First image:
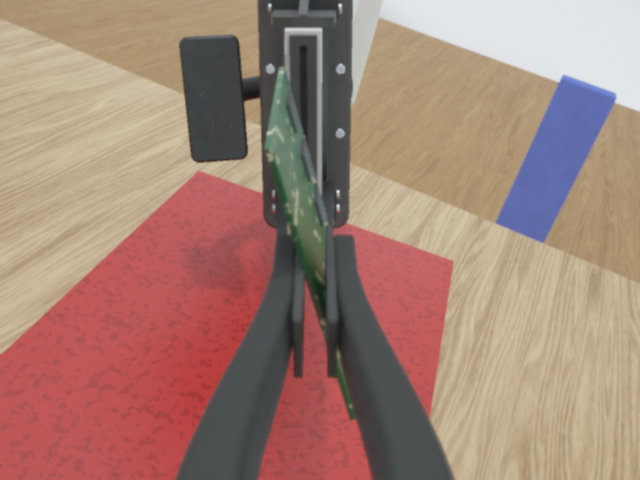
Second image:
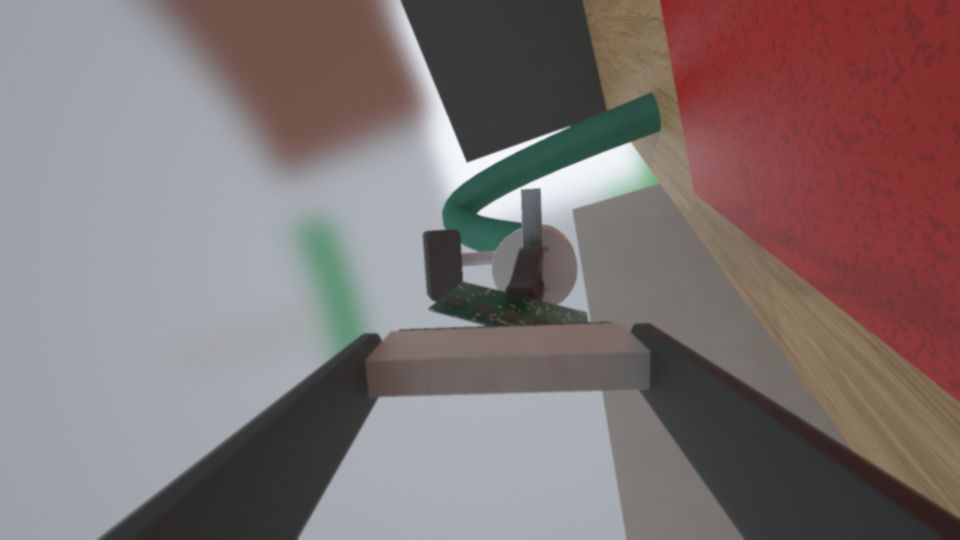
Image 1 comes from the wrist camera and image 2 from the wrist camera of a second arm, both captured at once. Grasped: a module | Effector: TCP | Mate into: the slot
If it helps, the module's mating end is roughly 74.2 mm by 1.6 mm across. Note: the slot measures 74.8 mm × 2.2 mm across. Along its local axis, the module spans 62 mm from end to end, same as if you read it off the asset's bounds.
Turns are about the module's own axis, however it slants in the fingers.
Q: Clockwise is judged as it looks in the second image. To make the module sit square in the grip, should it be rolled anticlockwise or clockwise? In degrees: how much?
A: 15 degrees anticlockwise
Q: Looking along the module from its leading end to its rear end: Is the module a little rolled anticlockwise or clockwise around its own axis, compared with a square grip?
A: clockwise
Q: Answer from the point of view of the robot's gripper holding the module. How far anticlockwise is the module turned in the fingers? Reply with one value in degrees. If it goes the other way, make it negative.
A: 15
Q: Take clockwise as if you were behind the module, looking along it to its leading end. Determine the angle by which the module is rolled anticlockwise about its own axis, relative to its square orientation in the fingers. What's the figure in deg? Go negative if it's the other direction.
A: 15
